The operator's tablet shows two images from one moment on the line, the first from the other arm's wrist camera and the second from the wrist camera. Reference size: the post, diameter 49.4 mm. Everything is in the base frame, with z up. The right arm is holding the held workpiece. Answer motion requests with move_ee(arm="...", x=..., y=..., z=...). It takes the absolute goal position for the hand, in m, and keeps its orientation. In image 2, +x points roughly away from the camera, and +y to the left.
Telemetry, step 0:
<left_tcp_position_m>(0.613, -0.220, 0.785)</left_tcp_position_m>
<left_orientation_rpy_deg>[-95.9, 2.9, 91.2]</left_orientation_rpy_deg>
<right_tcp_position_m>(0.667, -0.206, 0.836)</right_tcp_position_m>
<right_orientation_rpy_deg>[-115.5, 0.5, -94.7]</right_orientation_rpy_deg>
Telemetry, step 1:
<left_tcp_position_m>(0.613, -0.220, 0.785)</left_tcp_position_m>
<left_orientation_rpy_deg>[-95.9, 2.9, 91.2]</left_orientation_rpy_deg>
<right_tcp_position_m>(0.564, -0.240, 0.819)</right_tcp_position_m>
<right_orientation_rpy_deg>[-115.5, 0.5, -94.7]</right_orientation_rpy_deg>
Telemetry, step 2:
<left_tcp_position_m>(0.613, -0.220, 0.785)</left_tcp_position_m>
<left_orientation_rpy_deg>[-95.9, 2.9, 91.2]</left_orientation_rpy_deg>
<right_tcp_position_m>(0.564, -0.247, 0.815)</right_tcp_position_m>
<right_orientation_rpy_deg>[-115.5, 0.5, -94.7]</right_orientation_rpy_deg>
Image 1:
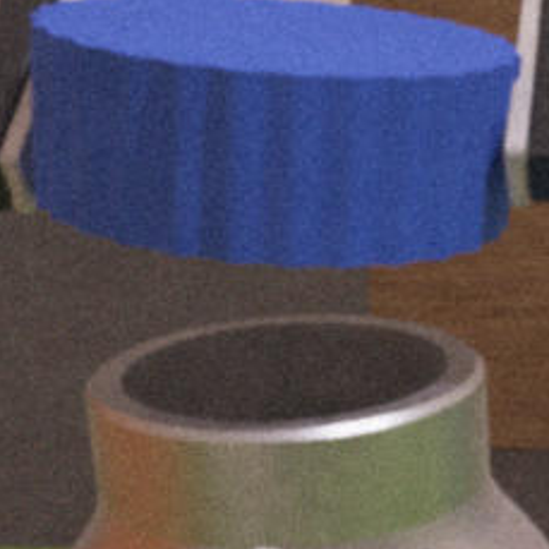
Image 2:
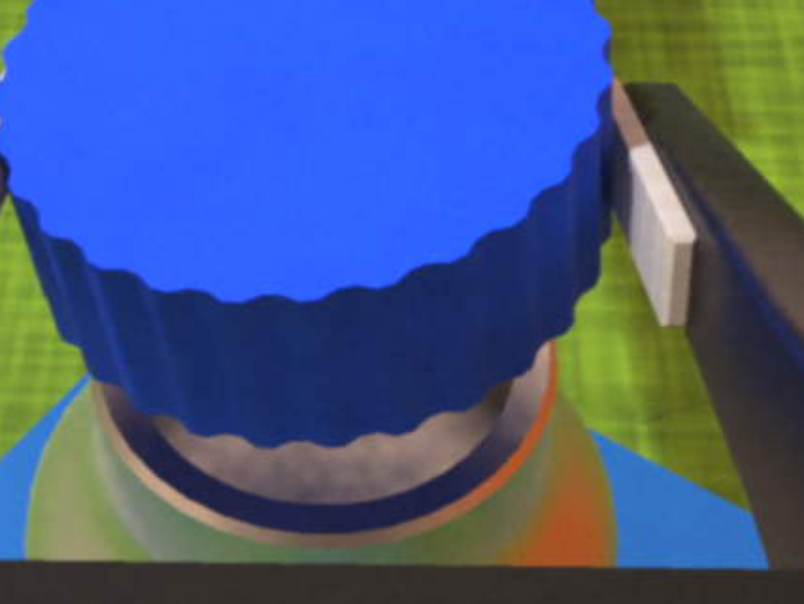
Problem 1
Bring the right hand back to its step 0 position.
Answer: move_ee(arm="right", x=0.667, y=-0.206, z=0.836)
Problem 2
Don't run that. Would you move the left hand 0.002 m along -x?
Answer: move_ee(arm="left", x=0.611, y=-0.220, z=0.785)
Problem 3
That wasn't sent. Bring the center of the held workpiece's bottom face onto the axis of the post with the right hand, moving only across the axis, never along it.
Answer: move_ee(arm="right", x=0.564, y=-0.247, z=0.815)
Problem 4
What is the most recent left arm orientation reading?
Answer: [-95.9, 2.9, 91.2]
